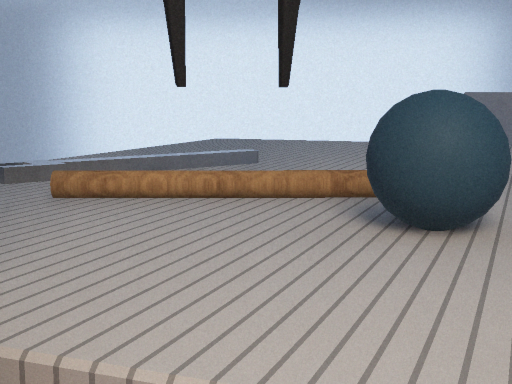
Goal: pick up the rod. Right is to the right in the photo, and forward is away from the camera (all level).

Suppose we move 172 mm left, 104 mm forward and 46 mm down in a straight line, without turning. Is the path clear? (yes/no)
yes
